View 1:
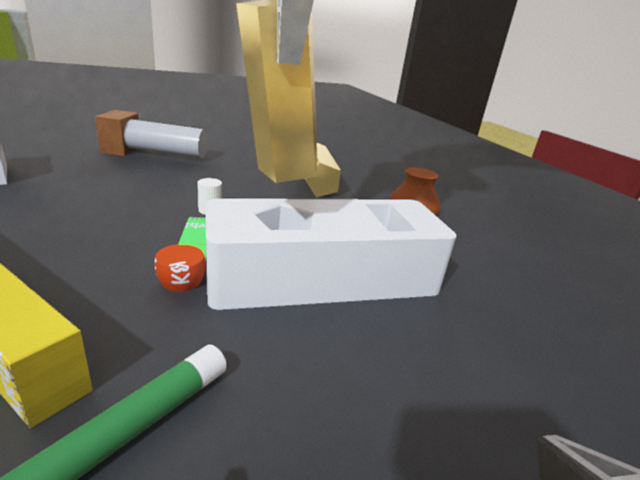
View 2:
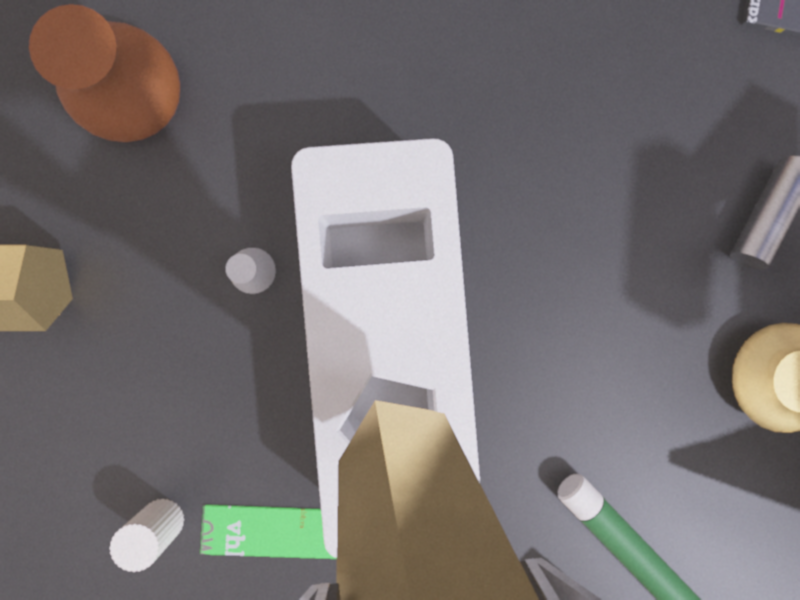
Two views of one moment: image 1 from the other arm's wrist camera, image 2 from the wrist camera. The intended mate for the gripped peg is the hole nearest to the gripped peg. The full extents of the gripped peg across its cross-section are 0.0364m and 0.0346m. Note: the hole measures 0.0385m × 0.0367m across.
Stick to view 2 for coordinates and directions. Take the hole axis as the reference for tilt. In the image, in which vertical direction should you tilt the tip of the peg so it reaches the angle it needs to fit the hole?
Down
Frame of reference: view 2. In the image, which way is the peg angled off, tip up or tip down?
Tip up
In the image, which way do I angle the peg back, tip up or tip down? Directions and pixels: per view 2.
Tip down
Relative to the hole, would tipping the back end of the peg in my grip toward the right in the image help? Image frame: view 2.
No
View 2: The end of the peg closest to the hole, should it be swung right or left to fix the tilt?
It should be swung right.
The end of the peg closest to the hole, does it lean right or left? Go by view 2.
It leans left.
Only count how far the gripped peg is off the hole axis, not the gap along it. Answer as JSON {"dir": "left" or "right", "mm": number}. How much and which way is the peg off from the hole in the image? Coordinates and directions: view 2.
{"dir": "right", "mm": 2}
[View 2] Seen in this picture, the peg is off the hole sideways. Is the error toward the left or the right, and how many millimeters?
Toward the right, 2 mm
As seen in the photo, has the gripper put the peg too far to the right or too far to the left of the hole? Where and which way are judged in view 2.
It has put it too far to the right.
